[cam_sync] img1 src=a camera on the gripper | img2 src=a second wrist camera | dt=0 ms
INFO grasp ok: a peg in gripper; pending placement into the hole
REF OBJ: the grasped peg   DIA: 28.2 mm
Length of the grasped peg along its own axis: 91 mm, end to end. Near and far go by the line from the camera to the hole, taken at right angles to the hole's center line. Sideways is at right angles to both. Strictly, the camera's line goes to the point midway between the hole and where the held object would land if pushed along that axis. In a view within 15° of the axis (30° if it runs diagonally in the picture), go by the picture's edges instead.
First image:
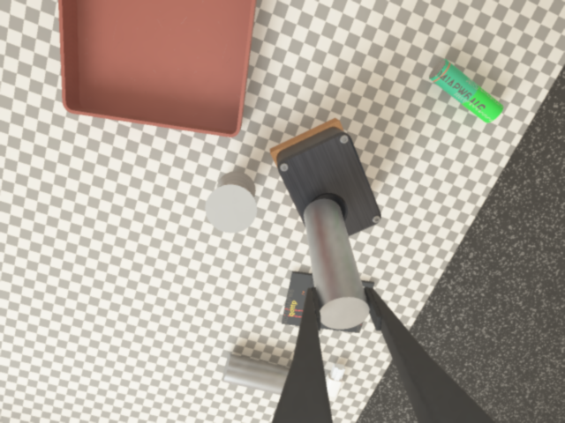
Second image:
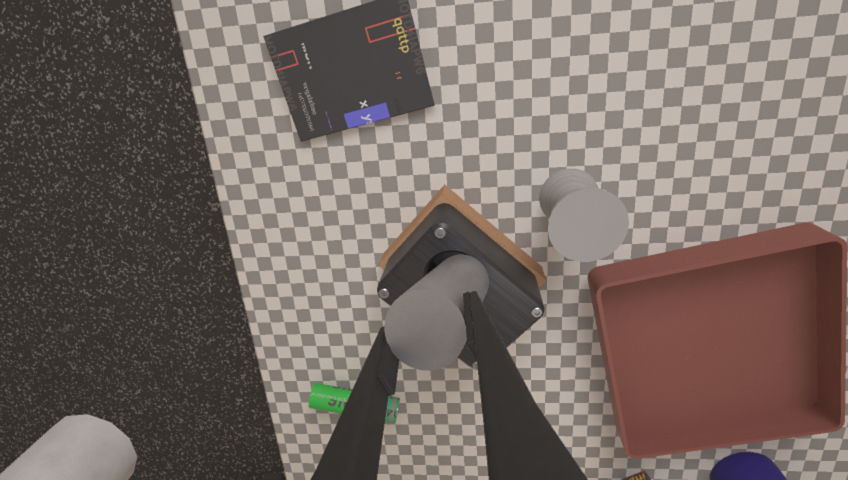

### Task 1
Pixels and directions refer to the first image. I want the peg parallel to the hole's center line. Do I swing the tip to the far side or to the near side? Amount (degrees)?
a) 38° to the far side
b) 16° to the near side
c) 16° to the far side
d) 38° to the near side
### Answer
c

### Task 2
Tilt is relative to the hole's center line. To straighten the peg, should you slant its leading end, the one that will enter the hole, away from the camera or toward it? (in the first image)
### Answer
away

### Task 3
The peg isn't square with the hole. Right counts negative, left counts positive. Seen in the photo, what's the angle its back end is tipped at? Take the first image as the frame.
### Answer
7°

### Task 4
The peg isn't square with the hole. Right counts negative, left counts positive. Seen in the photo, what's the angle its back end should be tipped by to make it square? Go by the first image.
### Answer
-7°

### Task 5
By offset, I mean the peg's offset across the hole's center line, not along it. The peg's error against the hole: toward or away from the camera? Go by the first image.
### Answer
Toward

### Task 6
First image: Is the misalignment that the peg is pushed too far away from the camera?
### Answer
No

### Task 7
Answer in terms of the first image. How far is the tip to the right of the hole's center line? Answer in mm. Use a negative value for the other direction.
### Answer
-4.2

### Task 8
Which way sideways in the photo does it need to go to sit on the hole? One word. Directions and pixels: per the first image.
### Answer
right

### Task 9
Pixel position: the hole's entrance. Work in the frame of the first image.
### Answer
(327, 212)

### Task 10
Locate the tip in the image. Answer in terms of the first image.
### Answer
(322, 214)

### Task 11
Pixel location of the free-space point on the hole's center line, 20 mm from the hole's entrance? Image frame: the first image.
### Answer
(332, 221)

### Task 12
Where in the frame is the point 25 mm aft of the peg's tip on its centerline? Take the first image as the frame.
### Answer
(327, 235)

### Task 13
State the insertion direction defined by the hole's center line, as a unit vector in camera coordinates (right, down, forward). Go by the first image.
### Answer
[-0.05, -0.34, 0.94]

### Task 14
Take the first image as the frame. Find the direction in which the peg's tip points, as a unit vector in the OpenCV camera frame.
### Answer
[-0.04, -0.60, 0.80]

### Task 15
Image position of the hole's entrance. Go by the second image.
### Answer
(452, 277)

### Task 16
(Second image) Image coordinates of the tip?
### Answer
(461, 281)

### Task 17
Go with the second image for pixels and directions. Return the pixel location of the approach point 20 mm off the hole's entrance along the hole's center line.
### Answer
(450, 295)

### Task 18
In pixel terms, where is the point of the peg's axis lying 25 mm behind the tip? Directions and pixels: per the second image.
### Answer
(454, 290)

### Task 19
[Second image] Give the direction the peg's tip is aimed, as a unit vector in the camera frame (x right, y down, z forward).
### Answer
[0.21, -0.10, 0.97]

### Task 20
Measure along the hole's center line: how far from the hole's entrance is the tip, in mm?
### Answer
6.6 mm

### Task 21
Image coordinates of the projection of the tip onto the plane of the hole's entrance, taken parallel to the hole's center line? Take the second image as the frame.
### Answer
(462, 275)

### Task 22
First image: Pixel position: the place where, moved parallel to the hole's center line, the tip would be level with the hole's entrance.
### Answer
(321, 211)

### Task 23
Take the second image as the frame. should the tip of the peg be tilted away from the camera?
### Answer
no

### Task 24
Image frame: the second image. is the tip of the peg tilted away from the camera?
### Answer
yes

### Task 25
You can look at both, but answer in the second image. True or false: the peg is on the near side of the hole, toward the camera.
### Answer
True
